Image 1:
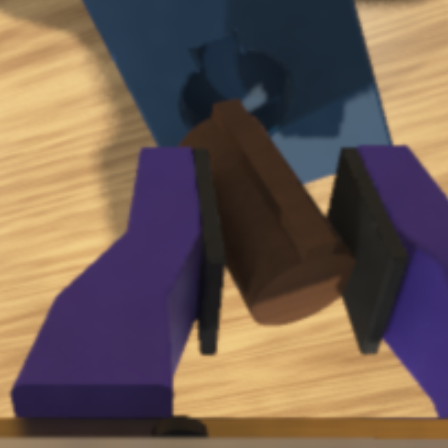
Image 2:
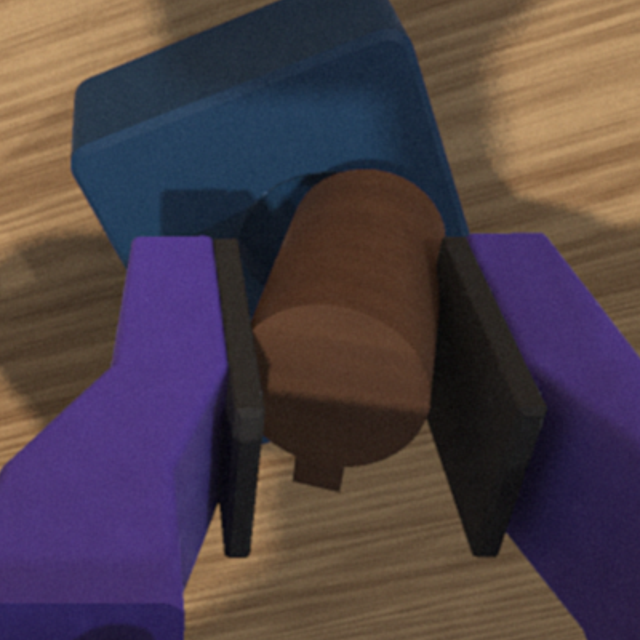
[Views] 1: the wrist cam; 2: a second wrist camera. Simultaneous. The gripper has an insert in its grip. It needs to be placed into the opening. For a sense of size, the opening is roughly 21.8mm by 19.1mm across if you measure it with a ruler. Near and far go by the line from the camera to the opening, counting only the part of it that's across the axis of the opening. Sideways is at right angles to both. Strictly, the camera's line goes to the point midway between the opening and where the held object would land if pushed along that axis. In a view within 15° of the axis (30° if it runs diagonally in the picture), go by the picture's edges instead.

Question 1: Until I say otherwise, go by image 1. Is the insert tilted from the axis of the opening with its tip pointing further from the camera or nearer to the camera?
Nearer
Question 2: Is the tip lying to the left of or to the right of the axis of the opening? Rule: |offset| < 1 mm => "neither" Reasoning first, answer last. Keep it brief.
Tip at (218, 149), opening at (237, 100)
Gap along the axis ≈ 6.7 mm
Pushed straight in, it lands at (214, 127)
Its miss has a component of 27.2 px to the left
Scale that way ≈ 5.66 px/mm
Offset = 27.2 / 5.66 = 4.8 mm
Final answer: Left
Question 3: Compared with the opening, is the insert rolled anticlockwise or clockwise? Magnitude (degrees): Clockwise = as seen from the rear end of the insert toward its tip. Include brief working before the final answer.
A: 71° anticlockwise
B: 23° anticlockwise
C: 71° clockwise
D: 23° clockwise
Across its tip, its midline runs from (174, 159) to (262, 139)
Matched to the opening, that would run from (176, 171) to (261, 126)
So it's rolled about 23° clockwise
Final answer: D
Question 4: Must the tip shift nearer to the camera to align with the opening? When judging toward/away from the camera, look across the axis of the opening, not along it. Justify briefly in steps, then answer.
Image 1: tip at (218, 149), opening at (237, 100)
Image 2: tip at (366, 238), opening at (319, 242)
Let g be the gap along the axis, d the offset away from image 1's camera, and s the offset to the right in image 1
s ≈ -4.8 mm
In image 1 it looks 7.4 mm out along the axis: 0.54 g + 0.84 d + 0.03 s = 7.4
In image 2 it looks 0.9 mm out along the axis: 0.63 g - 0.78 d - 0.06 s = 0.9
Solving: g = 6.7 mm, d = 4.7 mm
Final answer: Yes
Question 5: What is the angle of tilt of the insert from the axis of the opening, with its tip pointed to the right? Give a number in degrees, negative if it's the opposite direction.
-16
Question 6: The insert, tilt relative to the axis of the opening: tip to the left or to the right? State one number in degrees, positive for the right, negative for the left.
-16
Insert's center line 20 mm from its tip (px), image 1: (272, 237)
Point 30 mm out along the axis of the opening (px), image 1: (264, 213)
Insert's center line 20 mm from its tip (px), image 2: (343, 329)
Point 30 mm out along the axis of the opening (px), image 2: (371, 430)
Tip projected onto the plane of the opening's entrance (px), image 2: (354, 204)
